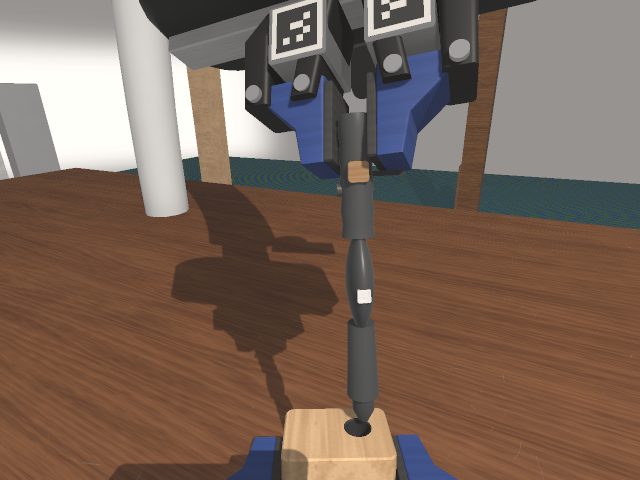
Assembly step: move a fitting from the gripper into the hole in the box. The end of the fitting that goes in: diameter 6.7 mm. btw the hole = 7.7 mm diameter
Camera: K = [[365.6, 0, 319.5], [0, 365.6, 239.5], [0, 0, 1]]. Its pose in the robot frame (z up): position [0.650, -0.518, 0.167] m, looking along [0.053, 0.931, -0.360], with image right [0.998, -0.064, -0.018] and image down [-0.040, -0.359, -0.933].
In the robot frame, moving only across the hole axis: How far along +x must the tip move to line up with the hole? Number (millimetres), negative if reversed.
-2.2
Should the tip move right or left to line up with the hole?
Left
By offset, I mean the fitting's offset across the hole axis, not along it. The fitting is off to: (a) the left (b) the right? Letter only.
b
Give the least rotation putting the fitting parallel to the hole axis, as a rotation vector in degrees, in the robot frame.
[1, 2, 0]
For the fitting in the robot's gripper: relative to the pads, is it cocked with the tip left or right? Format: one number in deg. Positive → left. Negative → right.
+3
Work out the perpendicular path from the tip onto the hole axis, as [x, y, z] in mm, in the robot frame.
[-2.2, -1.7, 0.4]
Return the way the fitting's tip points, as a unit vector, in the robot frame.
[0.02, -0.21, -0.98]
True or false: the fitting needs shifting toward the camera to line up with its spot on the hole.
True
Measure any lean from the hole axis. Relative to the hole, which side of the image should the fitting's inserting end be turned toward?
Left
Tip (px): [363, 418]
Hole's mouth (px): [357, 427]
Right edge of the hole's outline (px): [370, 428]
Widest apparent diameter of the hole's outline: 25 px
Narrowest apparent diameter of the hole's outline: 17 px
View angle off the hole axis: 53 degrees
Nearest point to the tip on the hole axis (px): [357, 423]
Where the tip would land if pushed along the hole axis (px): [363, 423]
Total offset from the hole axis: 2.8 mm
